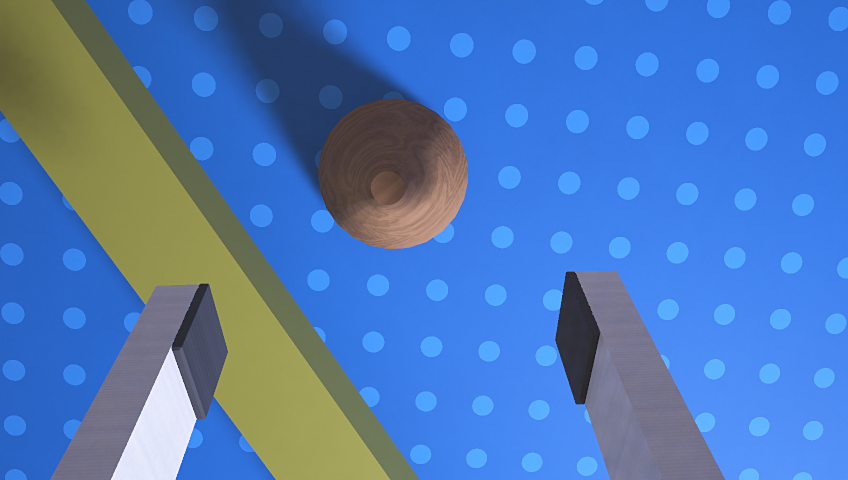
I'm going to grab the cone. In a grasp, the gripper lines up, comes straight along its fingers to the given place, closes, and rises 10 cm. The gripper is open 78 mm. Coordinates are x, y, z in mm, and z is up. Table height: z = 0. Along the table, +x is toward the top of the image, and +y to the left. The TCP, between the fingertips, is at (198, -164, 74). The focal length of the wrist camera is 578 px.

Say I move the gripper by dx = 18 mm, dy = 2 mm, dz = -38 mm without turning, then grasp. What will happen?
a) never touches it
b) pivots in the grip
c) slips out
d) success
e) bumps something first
d

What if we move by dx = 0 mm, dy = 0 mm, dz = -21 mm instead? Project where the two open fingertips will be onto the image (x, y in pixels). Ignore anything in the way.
(244, 295) and (539, 285)

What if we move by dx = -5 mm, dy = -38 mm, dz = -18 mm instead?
(389, 315) and (682, 305)

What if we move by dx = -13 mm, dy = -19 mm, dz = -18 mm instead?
(318, 347) and (612, 336)

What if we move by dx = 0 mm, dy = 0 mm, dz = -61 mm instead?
(278, 264) and (511, 256)

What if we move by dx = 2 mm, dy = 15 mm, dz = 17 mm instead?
(113, 332) and (505, 318)
